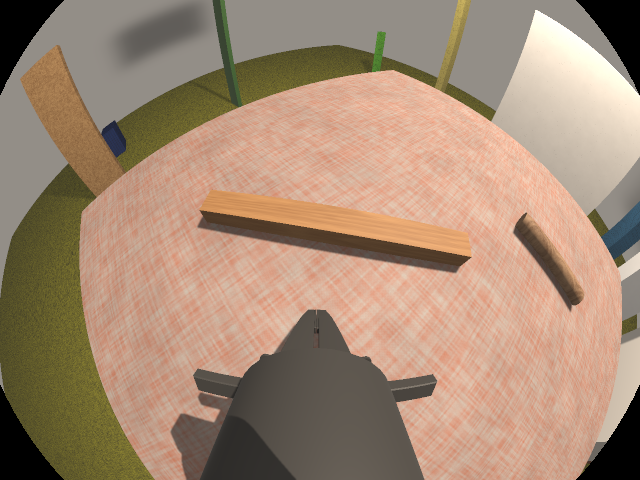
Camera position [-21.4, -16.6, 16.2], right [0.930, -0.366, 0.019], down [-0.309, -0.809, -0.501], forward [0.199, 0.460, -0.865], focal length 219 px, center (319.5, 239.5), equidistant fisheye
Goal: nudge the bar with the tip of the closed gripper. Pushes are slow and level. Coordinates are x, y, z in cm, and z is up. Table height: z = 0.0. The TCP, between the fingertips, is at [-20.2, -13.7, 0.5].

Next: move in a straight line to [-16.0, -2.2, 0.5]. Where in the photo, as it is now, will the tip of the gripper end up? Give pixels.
[314, 184]

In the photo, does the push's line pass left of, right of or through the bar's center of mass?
Left of it

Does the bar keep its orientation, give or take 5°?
No.
